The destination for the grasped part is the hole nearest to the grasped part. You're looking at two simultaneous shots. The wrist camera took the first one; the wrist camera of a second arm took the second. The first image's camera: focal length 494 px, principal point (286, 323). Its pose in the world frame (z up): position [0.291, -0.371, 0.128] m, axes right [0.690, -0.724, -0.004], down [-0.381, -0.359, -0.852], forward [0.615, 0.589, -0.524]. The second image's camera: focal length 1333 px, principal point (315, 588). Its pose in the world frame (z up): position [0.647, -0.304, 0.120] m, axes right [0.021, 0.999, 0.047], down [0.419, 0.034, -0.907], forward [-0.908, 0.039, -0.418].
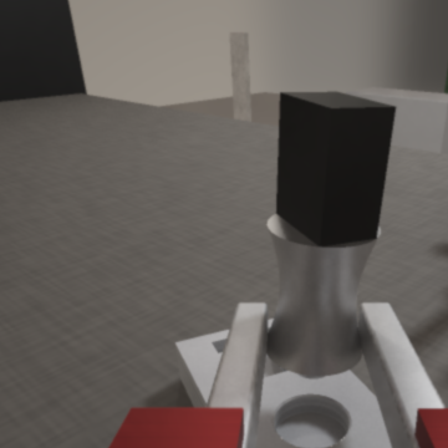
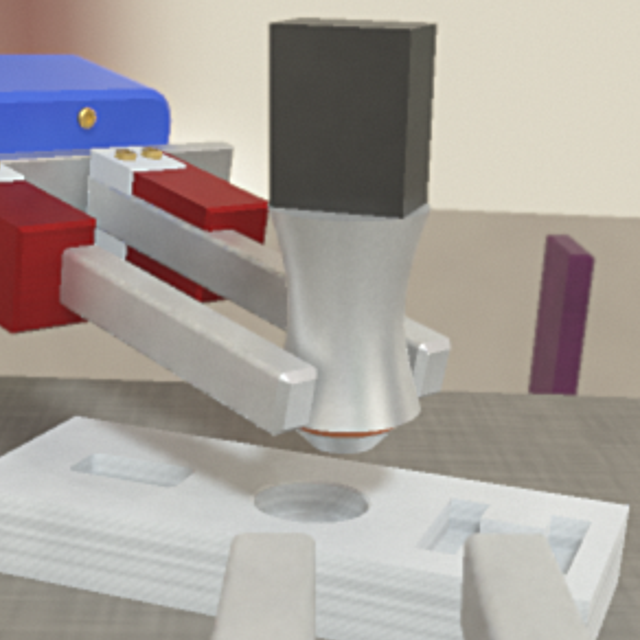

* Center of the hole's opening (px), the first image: (311, 419)
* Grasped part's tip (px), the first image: (311, 366)
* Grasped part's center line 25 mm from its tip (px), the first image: (317, 297)
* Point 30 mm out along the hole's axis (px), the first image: (314, 342)
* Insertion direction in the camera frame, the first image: [0.00, 0.85, 0.52]
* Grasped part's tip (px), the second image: (342, 441)
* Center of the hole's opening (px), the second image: (311, 500)
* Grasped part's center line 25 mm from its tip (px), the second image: (346, 320)
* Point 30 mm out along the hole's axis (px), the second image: (317, 362)
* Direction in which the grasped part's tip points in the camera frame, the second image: [-0.02, 0.89, 0.45]
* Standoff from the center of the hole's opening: 15.3 mm
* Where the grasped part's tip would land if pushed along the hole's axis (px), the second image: (338, 511)
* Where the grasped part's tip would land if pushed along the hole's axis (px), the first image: (310, 402)
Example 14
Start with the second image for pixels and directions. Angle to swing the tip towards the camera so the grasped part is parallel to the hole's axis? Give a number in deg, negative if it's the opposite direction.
2
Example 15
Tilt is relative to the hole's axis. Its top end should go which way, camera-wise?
Away from the camera.
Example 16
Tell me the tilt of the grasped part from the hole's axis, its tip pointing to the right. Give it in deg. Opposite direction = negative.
2
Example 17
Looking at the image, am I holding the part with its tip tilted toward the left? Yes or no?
No
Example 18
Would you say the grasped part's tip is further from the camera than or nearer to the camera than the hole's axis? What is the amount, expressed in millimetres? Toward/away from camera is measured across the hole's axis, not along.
5.7 mm nearer
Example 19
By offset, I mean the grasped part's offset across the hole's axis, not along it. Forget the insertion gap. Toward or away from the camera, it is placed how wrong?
Too much toward the camera
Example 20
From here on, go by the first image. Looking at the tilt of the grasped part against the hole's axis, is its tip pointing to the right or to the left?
Left
